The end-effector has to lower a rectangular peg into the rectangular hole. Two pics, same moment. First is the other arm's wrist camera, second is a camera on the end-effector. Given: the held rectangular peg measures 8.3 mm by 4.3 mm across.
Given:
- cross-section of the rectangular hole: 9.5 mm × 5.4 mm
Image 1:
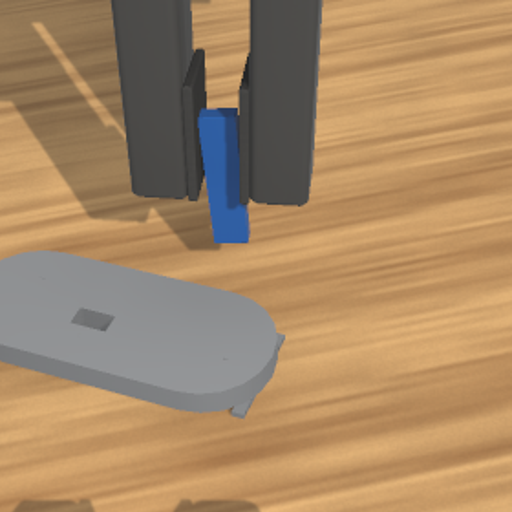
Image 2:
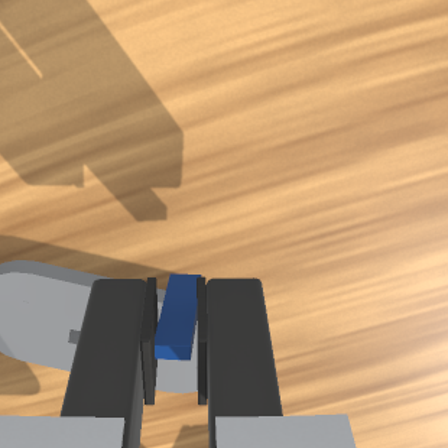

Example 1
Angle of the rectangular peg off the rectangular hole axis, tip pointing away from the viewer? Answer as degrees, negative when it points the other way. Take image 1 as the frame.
-5
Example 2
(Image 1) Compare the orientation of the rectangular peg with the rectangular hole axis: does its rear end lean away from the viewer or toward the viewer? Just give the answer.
away
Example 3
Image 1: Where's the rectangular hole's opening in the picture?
(92, 319)
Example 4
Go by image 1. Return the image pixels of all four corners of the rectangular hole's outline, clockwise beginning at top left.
(80, 307), (115, 316), (105, 331), (69, 322)
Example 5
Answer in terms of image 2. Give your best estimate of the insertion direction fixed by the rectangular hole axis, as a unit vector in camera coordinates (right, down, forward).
[0.02, -0.59, 0.81]
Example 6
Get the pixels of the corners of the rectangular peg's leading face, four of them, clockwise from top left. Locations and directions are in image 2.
(170, 273), (201, 274), (201, 288), (170, 286)
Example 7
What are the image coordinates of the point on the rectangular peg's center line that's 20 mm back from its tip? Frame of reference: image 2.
(177, 324)
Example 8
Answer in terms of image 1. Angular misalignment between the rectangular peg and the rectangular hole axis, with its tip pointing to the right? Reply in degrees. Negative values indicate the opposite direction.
2
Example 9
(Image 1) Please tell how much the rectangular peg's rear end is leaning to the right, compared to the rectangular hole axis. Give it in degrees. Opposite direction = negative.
-2
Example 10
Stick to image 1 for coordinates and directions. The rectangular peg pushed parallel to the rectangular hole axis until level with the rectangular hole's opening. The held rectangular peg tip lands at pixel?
(233, 254)
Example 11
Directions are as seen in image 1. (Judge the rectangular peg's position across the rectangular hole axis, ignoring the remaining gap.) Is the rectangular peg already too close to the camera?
No
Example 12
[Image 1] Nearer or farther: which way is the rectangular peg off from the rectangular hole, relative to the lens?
Farther
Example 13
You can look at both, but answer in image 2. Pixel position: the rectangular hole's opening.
(84, 339)
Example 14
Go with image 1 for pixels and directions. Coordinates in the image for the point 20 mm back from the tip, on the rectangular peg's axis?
(223, 161)
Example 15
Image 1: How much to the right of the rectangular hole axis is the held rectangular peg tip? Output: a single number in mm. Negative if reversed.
36.3
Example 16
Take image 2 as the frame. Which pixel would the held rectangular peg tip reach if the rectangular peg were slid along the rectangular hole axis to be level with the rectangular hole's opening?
(186, 270)
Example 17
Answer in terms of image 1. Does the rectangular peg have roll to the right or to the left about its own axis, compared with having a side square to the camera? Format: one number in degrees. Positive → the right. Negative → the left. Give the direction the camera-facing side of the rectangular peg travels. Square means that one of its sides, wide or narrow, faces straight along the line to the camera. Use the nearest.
-11
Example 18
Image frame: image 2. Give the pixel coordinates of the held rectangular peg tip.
(186, 280)
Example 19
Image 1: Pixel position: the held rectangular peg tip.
(232, 238)
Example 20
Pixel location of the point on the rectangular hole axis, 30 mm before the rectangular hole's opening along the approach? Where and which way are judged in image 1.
(66, 211)
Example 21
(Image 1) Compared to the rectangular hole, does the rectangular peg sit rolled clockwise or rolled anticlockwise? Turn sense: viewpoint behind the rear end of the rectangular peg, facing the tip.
anticlockwise
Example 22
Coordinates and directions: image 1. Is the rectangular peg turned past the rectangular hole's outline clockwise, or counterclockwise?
counterclockwise
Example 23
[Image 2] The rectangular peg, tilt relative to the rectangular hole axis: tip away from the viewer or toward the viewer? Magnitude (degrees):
4° away
